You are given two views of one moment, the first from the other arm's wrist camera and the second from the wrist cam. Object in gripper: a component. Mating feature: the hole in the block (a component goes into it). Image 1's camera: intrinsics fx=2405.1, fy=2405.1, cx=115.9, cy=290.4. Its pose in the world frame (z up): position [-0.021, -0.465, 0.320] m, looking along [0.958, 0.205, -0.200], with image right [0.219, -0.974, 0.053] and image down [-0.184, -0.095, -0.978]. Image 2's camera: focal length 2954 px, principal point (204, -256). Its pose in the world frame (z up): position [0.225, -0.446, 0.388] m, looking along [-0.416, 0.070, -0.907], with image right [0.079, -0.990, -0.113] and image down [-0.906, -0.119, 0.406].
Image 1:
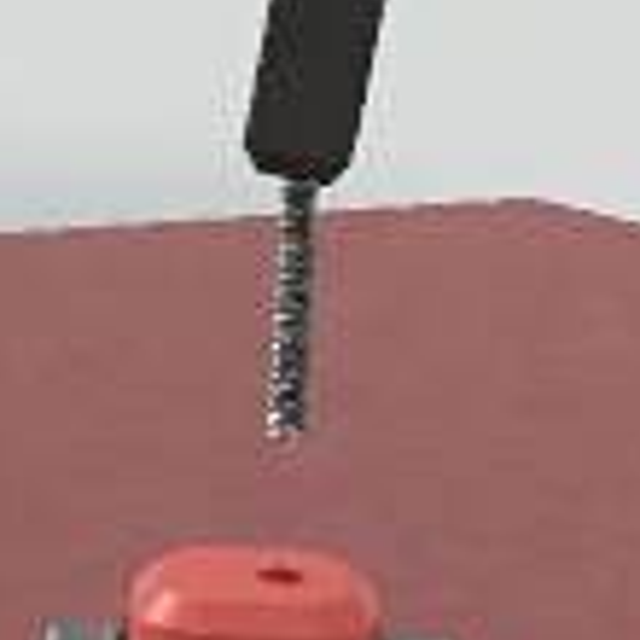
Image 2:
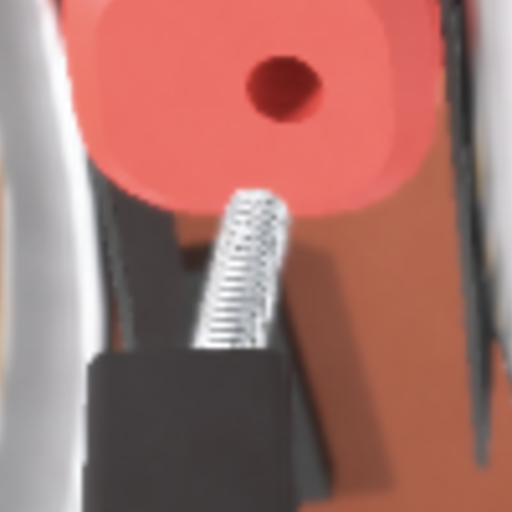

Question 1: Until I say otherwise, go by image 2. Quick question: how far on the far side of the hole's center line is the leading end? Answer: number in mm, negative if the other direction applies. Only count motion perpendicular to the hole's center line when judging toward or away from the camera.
0
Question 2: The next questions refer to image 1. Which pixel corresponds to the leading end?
(288, 434)
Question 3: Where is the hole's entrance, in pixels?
(282, 576)
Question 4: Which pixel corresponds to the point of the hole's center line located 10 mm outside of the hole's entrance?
(288, 447)
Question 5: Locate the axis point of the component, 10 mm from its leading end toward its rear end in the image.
(294, 302)
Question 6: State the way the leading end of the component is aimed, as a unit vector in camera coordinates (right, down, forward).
[-0.03, 0.98, 0.20]
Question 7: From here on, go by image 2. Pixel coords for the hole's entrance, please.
(284, 89)
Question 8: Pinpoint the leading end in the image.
(257, 213)
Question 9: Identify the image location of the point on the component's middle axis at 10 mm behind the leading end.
(229, 344)
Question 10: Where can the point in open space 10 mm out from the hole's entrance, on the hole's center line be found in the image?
(260, 202)
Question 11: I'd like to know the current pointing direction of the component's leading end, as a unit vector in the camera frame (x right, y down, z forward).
[0.14, -0.41, 0.90]
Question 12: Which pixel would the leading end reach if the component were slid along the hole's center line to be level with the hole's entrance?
(284, 89)
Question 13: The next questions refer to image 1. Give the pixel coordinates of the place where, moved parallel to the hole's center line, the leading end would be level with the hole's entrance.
(282, 576)
